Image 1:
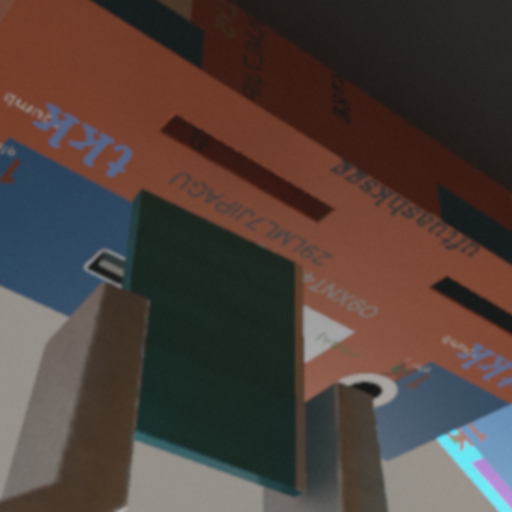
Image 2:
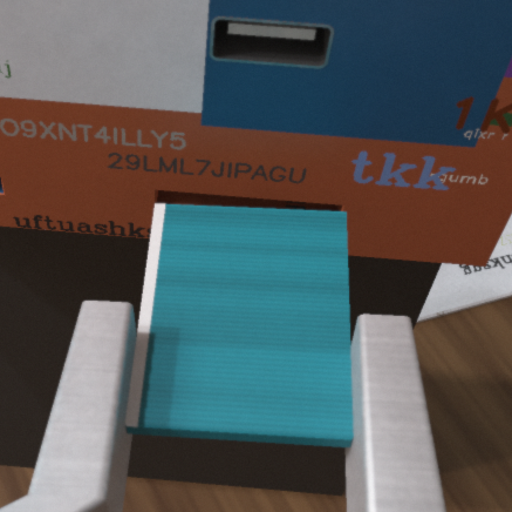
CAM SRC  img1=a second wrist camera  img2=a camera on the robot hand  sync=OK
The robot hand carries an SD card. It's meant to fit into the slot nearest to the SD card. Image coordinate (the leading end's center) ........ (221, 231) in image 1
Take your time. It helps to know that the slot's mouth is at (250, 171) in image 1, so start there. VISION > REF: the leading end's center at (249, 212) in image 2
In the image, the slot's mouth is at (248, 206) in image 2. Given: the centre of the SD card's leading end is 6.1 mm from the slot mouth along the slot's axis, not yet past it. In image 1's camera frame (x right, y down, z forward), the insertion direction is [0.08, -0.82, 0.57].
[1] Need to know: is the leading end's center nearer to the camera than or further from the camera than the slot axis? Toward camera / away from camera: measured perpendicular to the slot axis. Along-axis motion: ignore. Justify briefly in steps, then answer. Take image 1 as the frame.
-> Image 1: leading end at (221, 231), slot at (250, 171)
Image 2: leading end at (249, 212), slot at (248, 206)
Let g be the gap along the axis, d the offset away from image 1's camera, and s the offset to the right in image 1
s ≈ -3.3 mm
In image 1 it looks 7.4 mm out along the axis: 0.7 g + 0.72 d + 0.01 s = 7.4
In image 2 it looks 0.7 mm out along the axis: 0.74 g - 0.56 d + 0.38 s = 0.7
Solving: g = 6.0 mm, d = 4.5 mm
So: further
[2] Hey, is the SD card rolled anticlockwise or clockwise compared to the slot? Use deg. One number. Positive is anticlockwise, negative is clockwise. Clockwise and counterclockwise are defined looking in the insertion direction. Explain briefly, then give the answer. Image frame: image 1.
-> Across its leading end, its midline runs from (137, 192) to (297, 268)
Matched to the slot, that would run from (141, 188) to (294, 271)
So it's rolled about 3° anticlockwise
So: +3
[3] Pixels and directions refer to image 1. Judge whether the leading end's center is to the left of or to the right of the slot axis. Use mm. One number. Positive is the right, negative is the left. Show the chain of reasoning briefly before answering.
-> Leading end at (221, 231), slot at (250, 171)
Gap along the axis ≈ 6.1 mm
Pushed straight in, it lands at (222, 196)
Its miss has a component of 26.4 px to the left
Scale that way ≈ 7.99 px/mm
Offset = 26.4 / 7.99 = 3.3 mm
So: -3.3
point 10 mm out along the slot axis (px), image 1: (248, 231)
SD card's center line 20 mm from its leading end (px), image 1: (213, 366)
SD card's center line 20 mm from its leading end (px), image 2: (242, 343)
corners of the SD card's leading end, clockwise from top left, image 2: (155, 202), (346, 210), (344, 221), (155, 213)
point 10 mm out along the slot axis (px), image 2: (245, 264)
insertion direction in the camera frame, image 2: [0.08, -0.81, 0.58]
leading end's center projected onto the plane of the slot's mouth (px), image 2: (251, 177)
